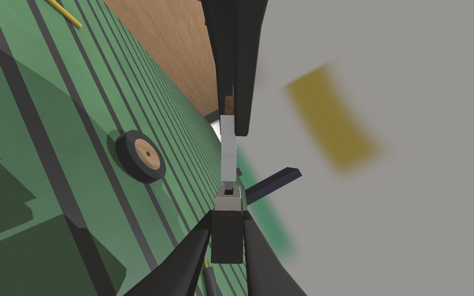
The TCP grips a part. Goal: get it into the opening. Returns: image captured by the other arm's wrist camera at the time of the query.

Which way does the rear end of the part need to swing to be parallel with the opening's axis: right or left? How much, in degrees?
0.0°
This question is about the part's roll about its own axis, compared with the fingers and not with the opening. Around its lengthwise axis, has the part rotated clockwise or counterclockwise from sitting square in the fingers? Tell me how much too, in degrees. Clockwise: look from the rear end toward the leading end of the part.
Clockwise, 19.9°
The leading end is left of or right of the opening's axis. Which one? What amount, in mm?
Right, 0.1 mm
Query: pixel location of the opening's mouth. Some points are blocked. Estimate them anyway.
(228, 190)
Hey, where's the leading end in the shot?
(229, 186)
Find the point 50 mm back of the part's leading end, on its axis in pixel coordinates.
(230, 101)
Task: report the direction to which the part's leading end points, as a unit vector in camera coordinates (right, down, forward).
[-0.02, 1.00, 0.05]
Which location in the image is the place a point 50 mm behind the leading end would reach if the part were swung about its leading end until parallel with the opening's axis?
(230, 101)
